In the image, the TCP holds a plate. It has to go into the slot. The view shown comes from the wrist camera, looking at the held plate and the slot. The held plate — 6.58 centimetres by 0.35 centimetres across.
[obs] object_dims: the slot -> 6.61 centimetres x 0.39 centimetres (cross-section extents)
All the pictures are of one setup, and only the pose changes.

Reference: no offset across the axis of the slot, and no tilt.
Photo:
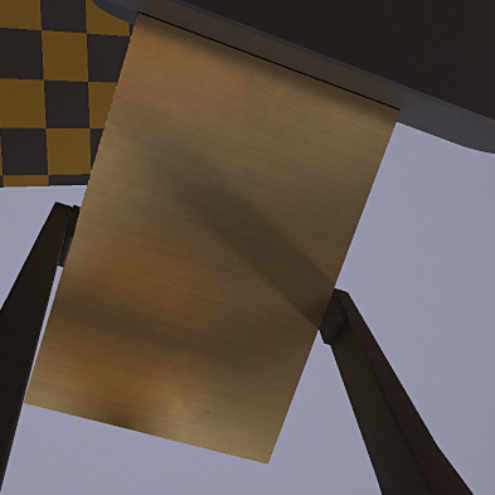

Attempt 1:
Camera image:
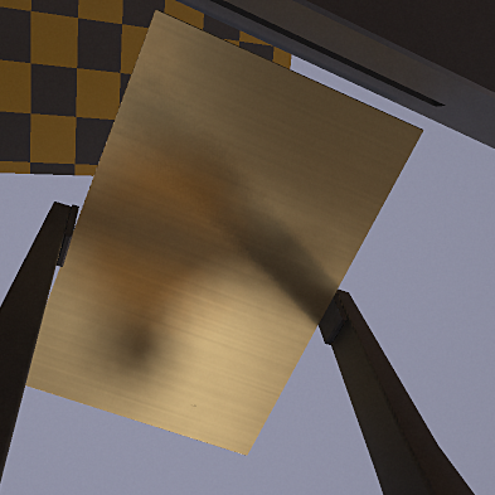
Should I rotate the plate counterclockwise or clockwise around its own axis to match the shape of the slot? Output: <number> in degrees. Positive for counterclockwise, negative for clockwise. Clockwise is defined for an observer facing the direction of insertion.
-2
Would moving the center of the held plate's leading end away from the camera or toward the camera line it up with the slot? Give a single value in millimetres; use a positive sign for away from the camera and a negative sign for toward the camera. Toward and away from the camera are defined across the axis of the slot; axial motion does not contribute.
-9.6
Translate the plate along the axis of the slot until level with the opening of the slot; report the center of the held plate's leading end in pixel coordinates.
(301, 54)

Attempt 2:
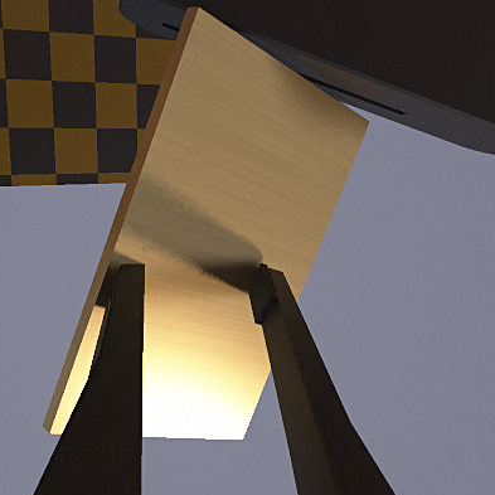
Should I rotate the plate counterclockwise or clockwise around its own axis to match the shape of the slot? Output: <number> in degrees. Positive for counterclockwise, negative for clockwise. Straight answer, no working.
31
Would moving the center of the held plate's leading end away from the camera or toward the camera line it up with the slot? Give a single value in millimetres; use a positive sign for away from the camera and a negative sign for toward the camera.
9.6
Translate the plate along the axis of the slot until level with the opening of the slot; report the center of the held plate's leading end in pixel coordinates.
(294, 62)

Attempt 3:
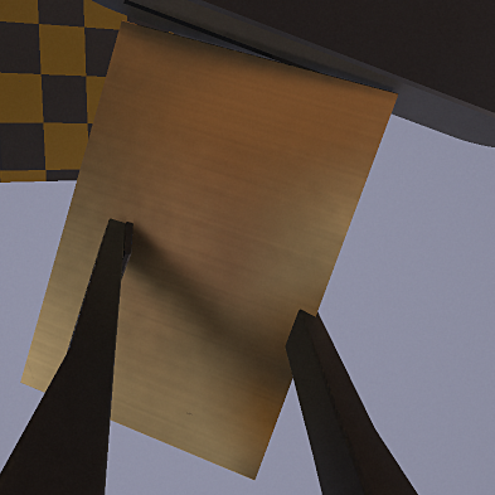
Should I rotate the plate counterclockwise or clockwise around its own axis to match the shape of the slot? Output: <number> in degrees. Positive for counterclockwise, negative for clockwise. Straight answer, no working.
-23
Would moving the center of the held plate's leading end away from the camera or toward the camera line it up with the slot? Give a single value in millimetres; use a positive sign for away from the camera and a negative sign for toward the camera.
-2.1
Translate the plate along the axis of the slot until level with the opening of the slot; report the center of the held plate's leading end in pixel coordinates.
(255, 53)
